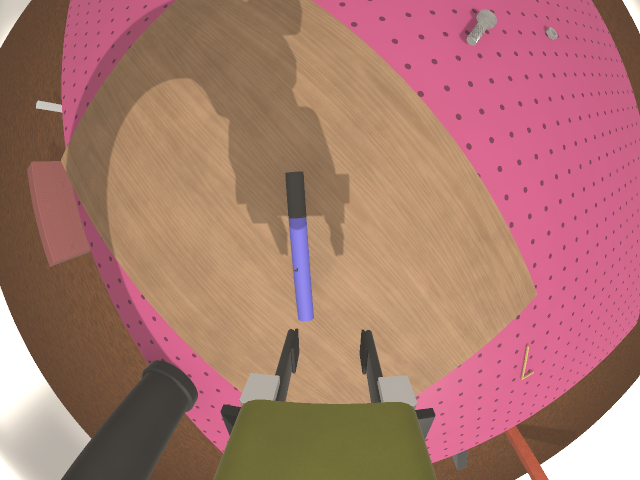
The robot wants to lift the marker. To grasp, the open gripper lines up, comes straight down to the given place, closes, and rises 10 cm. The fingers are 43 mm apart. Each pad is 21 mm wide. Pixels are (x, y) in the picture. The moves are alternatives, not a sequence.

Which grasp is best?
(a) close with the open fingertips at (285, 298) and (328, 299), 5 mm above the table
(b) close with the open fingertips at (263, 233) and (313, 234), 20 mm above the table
(a)
